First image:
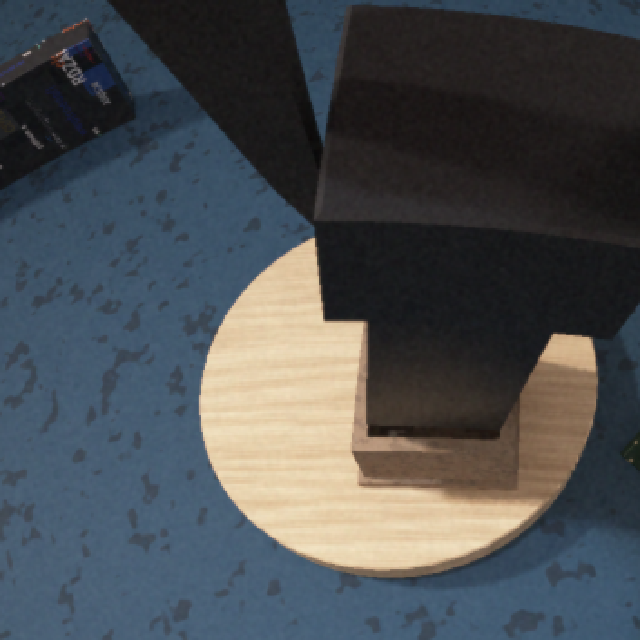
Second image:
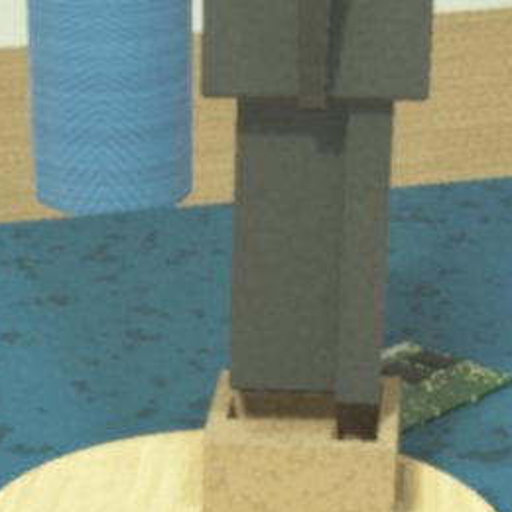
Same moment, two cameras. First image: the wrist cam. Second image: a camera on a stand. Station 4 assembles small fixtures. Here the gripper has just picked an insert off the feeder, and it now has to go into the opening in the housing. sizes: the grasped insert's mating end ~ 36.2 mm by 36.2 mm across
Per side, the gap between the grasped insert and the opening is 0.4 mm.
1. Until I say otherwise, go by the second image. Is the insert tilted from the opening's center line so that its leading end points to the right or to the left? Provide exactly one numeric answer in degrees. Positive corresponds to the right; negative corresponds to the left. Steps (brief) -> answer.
Leading end at [303, 387]
50 mm back along its center line: [312, 183]
If it were straight, that would be at [307, 190]
The difference has a component of 4.5 px to the right
At about 4.26 px/mm, that's 4.5 / 4.26 = 1.1 mm
Its back end leans asin(1.1 / 50) = 1° that way, so its leading end points to the left
Answer: -1
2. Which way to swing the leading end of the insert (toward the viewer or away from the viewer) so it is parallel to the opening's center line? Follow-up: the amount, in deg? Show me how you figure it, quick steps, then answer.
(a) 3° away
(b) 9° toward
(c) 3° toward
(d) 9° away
If it were straight, the insert would be seen about 67° from end-on
It's seen about 76° from end-on
Its back end leans 76 - 67 = 9° away from the viewer, so its leading end points toward the viewer
Answer: d
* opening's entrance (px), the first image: [436, 378]
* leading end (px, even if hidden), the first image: [434, 369]
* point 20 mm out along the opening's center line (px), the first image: [432, 346]
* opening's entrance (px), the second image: [304, 408]
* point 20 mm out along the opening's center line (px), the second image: [305, 332]
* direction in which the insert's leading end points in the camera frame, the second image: [0.00, 0.96, 0.29]
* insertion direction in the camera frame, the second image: [0.04, 0.90, 0.43]
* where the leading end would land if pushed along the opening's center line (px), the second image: [303, 408]
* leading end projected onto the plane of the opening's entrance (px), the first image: [435, 377]
